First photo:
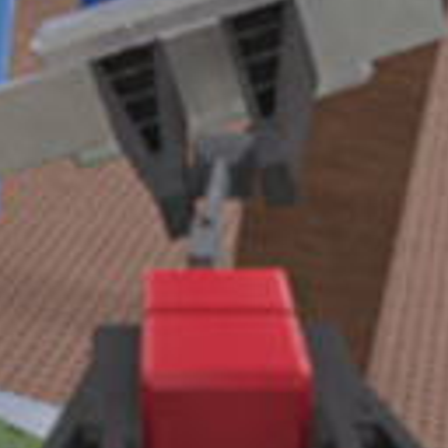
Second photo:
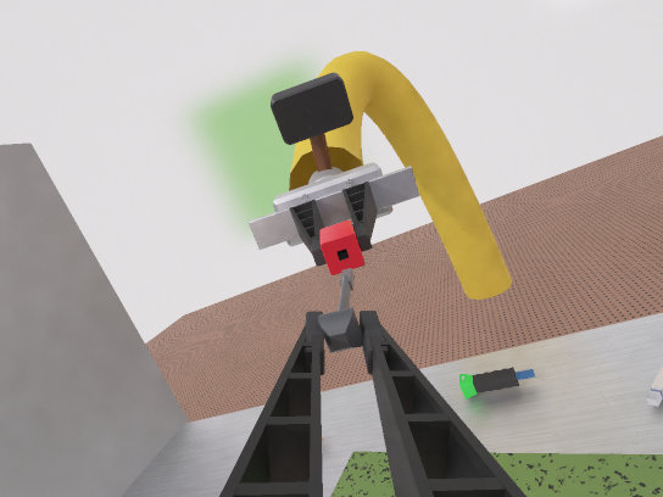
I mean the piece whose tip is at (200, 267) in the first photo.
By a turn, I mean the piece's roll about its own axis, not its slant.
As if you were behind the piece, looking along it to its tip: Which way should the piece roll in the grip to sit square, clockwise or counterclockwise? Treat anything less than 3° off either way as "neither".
Clockwise
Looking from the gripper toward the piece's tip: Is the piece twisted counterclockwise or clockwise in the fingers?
Counterclockwise
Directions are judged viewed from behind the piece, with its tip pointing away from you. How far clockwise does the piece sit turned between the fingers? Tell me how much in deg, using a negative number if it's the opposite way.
-18
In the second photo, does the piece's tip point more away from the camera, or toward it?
Away
